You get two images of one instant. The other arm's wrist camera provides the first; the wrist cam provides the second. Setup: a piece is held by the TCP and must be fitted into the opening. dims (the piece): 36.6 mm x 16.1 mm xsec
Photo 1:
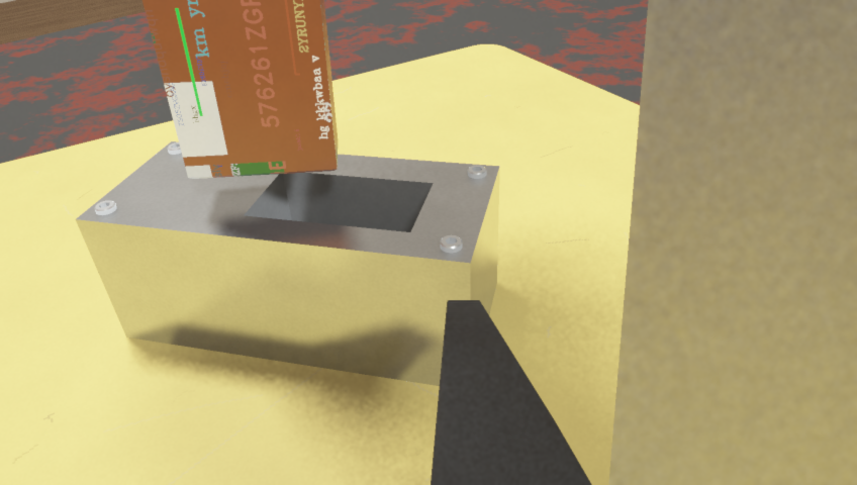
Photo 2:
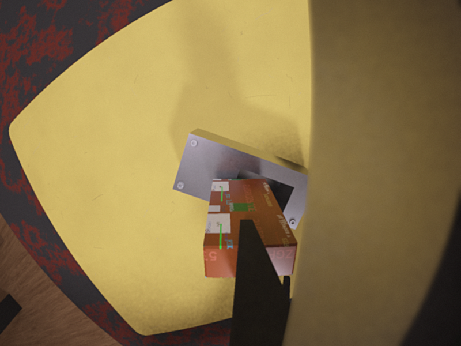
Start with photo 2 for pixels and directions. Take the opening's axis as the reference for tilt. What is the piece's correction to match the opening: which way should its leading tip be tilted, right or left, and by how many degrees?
Right, 2 degrees
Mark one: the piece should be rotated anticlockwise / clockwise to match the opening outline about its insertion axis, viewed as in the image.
clockwise
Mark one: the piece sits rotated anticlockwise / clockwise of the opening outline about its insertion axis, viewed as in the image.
anticlockwise
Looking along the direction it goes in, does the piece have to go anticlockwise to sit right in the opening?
No
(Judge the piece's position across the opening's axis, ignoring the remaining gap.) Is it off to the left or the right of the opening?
left
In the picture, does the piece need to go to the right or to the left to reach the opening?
It needs to go to the right.
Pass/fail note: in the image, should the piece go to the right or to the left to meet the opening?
To the right
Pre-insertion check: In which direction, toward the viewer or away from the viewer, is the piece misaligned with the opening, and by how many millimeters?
Toward the viewer, 9.2 mm
